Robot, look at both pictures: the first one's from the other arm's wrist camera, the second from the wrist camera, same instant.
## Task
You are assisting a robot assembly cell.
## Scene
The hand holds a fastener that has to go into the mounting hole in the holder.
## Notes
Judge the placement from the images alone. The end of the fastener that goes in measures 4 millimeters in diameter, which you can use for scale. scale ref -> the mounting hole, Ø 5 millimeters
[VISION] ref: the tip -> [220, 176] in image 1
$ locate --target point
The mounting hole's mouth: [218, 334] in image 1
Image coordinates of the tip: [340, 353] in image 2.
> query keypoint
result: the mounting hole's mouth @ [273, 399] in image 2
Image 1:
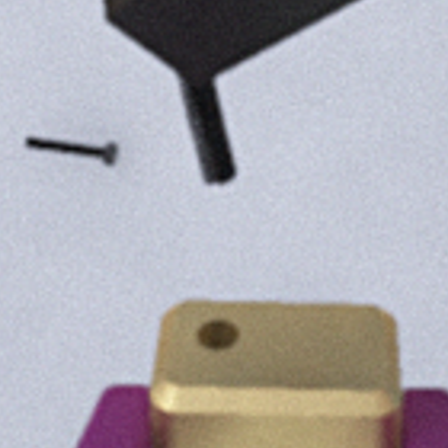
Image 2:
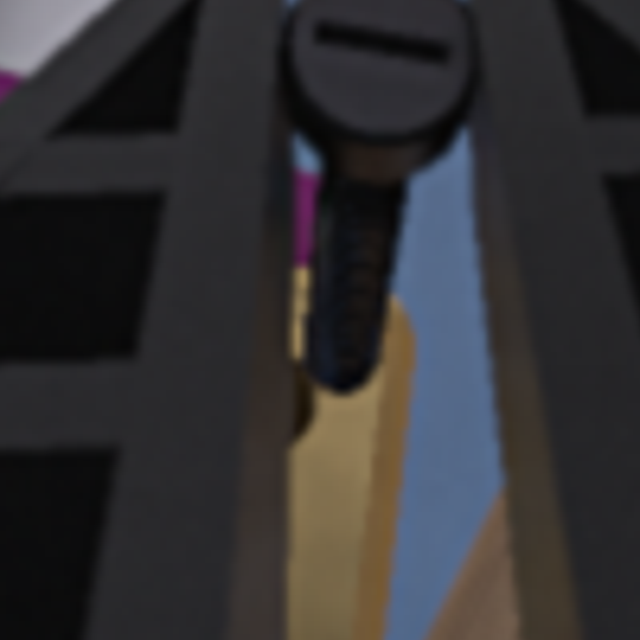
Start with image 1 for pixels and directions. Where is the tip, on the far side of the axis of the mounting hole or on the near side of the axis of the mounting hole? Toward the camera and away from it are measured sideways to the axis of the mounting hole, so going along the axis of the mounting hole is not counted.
far side

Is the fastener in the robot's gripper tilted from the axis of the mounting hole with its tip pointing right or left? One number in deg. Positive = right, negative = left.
11

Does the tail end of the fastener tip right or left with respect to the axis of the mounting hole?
left
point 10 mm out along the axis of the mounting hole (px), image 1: [216, 264]
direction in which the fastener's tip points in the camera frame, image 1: [0.18, 0.89, 0.42]
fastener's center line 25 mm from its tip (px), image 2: [374, 98]
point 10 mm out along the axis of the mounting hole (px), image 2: [271, 366]
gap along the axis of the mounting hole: 19.1 mm
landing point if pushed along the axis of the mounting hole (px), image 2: [335, 417]
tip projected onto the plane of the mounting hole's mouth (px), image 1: [222, 313]

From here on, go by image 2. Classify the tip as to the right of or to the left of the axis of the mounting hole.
right

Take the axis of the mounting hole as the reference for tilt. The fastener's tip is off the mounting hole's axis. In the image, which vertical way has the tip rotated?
Down

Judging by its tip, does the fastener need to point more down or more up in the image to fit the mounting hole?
up
